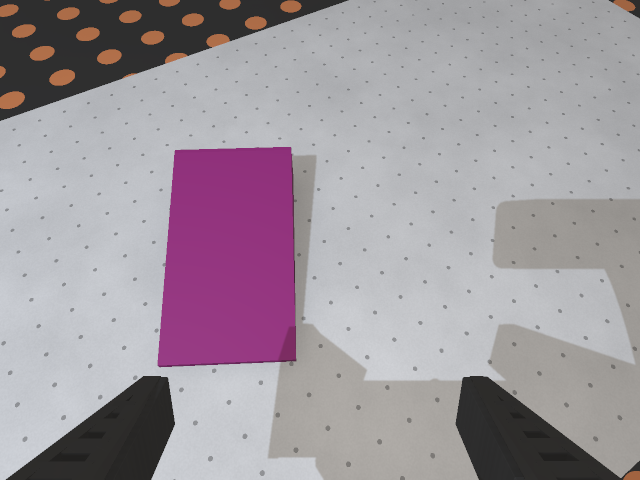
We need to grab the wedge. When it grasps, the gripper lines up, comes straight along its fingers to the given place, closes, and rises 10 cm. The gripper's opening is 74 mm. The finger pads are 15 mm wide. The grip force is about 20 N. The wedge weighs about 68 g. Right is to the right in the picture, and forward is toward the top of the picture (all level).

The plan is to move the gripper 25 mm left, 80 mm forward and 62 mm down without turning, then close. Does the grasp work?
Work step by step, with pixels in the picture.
Open fingertips: (191, 245) and (340, 246)
Their height above the table: -1 mm
Way in: a finger hits the wedge at (163, 283).
Answer: No

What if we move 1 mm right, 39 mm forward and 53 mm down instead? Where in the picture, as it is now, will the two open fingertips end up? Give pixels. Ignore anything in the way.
(229, 320) and (404, 320)

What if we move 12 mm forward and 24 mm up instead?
(148, 327) and (482, 327)

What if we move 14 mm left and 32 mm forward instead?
(146, 284) and (394, 285)

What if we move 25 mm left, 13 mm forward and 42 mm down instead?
(145, 378) and (347, 378)

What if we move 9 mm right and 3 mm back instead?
(205, 413) and (495, 413)

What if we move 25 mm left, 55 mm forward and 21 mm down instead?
(148, 250) and (347, 251)

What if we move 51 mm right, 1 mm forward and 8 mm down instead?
(366, 399) and (629, 399)

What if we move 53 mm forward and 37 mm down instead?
(225, 273) and (407, 273)
